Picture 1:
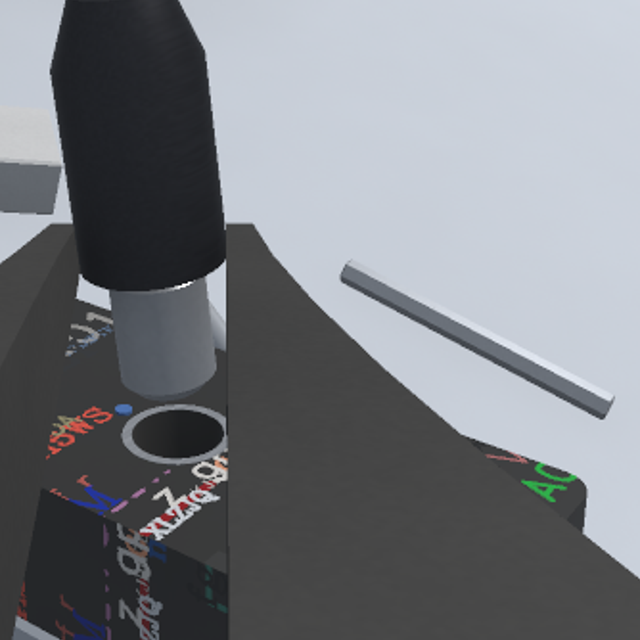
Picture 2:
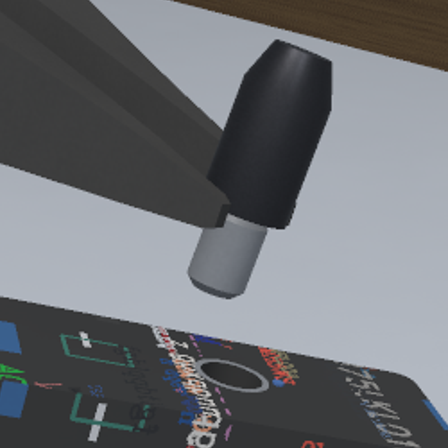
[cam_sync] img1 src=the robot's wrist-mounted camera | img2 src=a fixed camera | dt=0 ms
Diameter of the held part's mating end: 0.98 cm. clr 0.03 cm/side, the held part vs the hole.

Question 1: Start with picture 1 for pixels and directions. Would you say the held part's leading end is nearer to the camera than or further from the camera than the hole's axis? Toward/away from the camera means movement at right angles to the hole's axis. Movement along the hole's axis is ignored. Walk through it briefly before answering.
Picture 1: leading end at x=170, y=384, hole at x=177, y=433
Picture 2: leading end at x=212, y=290, hole at x=231, y=375
Let g be the gap along the axis, d the offset away from picture 1's camera, and s the offset to the right in picture 1
s ≈ -0.7 mm
In picture 1 it looks 5.0 mm out along the axis: 0.85 g + 0.52 d = 5.0
In picture 2 it looks -7.0 mm across the axis (right is positive): 0.84 d - 0.55 s = -7.0
Solving: g = 11.3 mm, d = -8.8 mm
Answer: Nearer

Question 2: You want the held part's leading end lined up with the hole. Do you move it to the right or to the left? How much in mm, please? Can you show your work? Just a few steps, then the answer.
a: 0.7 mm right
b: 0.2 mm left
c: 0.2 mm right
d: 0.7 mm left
Leading end at x=170, y=384, hole at x=177, y=433
Gap along the axis ≈ 11.2 mm
Pushed straight in, it lands at x=171, y=478
Its miss has a component of 6.7 px to the left
Scale that way ≈ 9.22 px/mm
Offset = 6.7 / 9.22 = 0.7 mm
Answer: a
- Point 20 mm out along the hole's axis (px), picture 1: x=175, y=269
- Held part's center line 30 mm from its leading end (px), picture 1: x=133, y=106
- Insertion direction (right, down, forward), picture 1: [0.00, 0.95, 0.32]
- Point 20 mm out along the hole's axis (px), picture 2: x=266, y=261
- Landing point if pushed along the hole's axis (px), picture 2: x=193, y=352

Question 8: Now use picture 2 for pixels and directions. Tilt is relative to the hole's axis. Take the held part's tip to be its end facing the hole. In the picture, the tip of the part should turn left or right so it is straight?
right

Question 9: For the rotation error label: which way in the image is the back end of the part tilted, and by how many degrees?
Right, 4°
